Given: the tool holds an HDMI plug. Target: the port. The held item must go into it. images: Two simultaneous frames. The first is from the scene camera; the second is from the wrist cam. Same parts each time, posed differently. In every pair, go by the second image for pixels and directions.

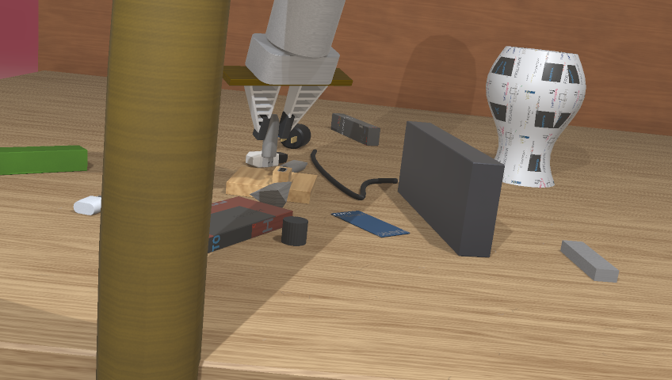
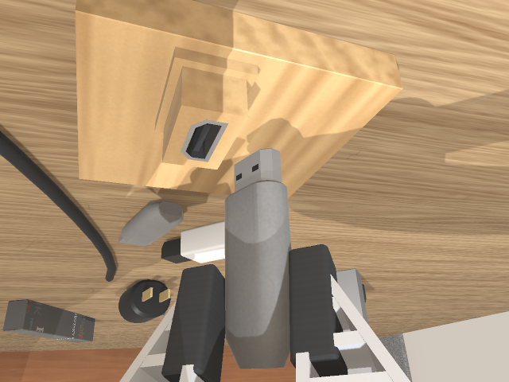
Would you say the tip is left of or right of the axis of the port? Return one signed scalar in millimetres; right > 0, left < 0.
+12

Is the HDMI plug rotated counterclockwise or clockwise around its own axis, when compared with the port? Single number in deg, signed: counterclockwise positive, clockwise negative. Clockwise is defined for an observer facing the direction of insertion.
-19

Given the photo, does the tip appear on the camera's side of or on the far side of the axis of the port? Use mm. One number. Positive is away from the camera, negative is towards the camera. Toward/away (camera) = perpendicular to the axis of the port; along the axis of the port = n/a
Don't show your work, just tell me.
+8

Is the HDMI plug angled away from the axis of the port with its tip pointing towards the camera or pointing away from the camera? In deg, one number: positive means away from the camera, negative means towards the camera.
-3
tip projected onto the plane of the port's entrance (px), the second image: [253, 157]

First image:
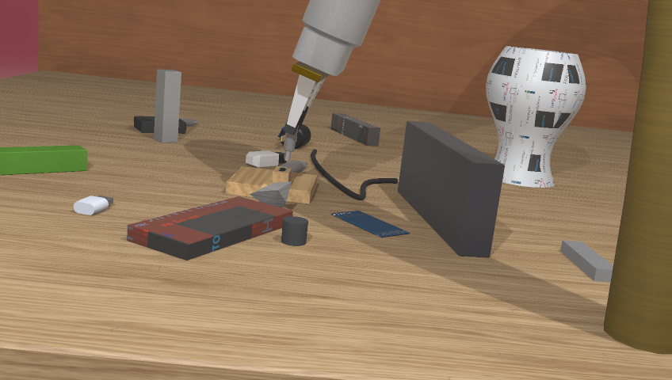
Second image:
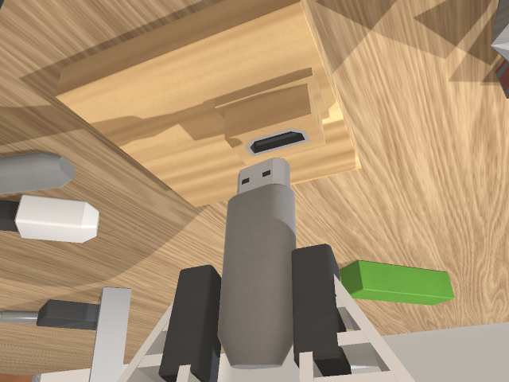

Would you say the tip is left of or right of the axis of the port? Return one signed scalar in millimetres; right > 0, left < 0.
-4

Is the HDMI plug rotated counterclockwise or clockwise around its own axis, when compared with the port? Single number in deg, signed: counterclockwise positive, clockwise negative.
+11

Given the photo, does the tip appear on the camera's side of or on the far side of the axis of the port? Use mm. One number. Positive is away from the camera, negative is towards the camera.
-1

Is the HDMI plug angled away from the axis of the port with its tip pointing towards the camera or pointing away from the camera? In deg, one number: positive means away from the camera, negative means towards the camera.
+3
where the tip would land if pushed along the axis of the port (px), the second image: [259, 139]

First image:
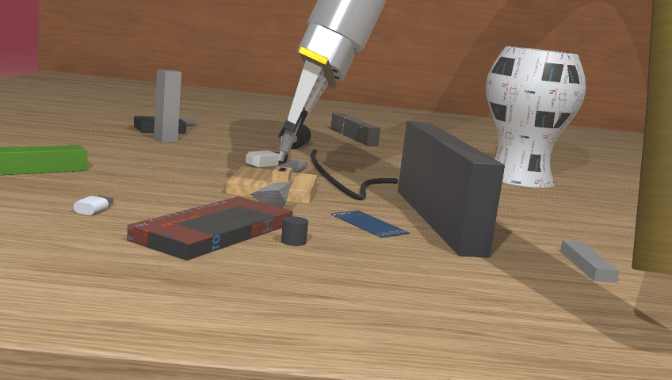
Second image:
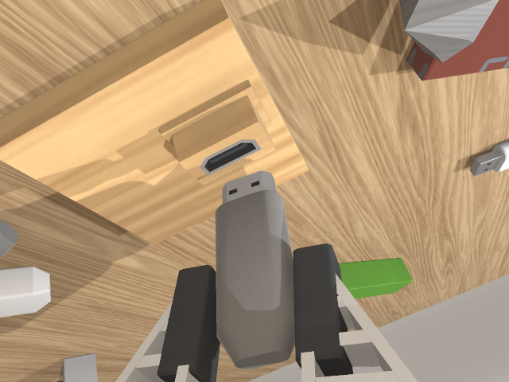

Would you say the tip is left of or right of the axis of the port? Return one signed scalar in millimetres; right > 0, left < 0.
+2

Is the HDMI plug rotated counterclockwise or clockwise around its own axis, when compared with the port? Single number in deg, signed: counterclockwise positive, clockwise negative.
-1

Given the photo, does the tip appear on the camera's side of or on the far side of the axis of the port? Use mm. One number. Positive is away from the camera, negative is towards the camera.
+2

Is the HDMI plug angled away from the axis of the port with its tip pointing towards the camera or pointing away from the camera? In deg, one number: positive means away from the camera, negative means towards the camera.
+12
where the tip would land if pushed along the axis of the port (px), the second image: [238, 157]

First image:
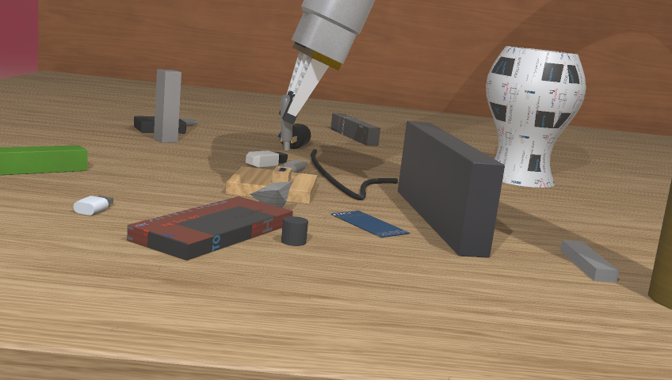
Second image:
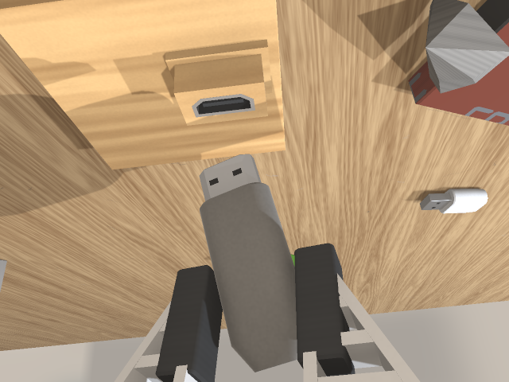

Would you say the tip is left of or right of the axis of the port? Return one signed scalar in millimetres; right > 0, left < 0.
0

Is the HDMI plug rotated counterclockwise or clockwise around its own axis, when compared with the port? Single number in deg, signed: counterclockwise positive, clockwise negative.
+14

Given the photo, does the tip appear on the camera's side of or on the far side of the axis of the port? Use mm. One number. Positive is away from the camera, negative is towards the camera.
-2

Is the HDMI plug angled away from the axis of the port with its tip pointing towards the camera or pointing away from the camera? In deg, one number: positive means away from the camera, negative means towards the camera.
-2
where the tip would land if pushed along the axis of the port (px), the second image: [222, 101]

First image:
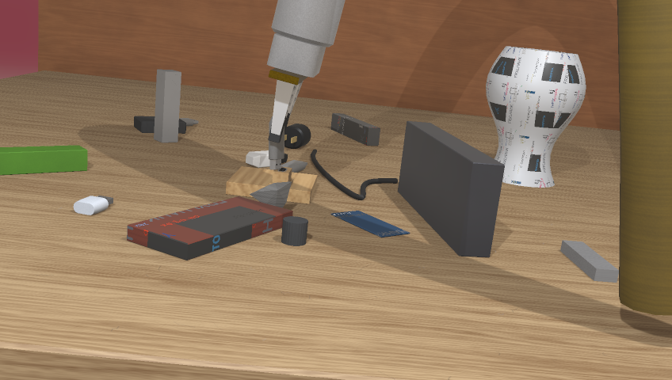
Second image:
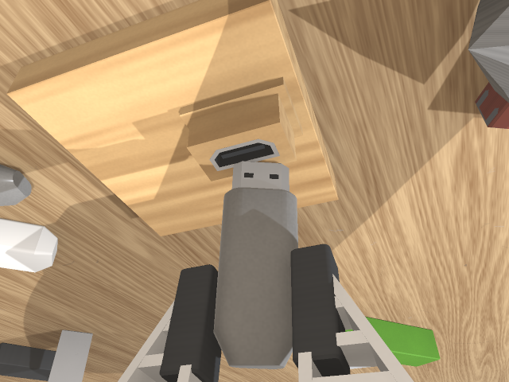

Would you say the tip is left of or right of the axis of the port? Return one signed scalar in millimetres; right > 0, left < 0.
+5

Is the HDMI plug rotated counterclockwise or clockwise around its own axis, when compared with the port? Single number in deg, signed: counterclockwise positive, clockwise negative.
-24

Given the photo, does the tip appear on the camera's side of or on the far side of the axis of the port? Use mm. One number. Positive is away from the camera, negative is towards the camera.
+4

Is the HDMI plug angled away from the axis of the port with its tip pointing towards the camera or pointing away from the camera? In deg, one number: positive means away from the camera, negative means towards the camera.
-6
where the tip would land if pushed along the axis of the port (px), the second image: [261, 165]
